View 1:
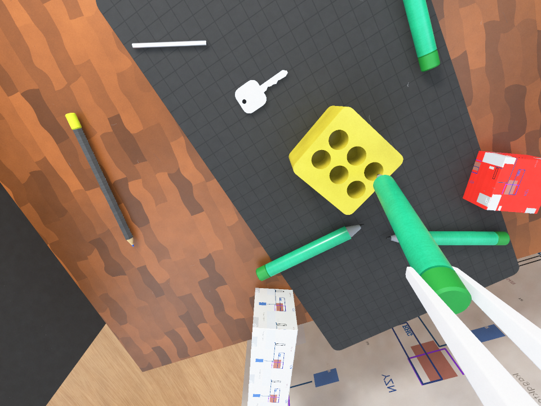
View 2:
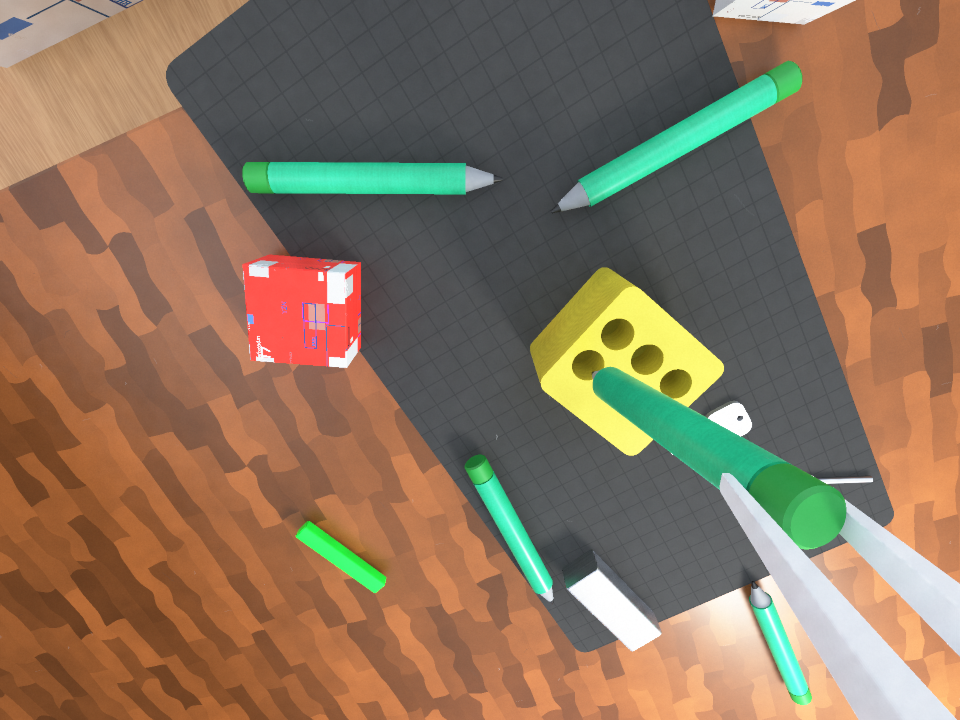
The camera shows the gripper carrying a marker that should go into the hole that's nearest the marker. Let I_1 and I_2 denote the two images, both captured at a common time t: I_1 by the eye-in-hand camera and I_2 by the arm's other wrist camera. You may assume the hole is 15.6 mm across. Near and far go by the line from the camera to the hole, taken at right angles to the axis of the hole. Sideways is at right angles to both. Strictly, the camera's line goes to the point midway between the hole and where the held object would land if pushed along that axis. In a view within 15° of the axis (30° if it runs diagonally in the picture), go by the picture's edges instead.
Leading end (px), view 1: (378, 174)
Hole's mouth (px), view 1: (373, 171)
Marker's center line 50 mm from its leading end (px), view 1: (395, 205)
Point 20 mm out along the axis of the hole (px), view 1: (383, 178)
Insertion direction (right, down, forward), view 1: [-0.01, -0.35, 0.94]
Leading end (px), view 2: (592, 373)
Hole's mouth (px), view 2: (588, 365)
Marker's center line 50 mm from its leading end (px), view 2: (644, 406)
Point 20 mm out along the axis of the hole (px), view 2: (598, 381)
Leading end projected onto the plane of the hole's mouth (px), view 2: (588, 365)
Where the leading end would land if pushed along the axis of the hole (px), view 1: (373, 171)

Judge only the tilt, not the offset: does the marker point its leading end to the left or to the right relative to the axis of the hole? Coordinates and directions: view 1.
Right

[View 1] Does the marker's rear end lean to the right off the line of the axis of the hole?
No

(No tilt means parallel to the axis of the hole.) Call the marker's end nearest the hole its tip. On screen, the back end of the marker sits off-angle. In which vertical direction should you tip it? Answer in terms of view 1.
Up

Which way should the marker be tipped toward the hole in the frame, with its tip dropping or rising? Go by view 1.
dropping

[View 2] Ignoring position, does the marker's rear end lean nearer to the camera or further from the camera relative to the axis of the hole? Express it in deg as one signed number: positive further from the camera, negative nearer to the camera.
-2
